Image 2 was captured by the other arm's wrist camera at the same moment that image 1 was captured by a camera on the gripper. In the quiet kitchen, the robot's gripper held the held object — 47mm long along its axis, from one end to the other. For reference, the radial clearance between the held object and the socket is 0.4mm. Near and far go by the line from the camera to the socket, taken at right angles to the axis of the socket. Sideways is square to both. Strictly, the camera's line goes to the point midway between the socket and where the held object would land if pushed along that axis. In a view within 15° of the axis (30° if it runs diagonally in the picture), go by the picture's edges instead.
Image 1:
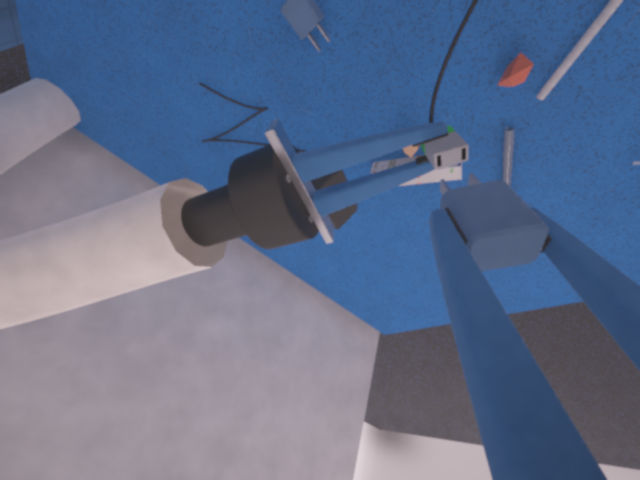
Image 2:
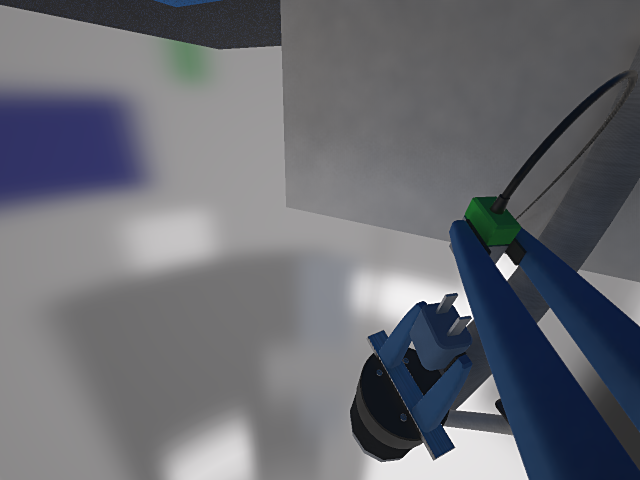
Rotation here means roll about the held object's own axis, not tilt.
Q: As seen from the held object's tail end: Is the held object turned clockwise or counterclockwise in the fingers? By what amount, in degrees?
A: 13° counterclockwise
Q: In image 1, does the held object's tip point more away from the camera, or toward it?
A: away
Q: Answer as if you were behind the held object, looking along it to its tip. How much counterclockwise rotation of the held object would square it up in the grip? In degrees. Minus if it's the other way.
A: -13
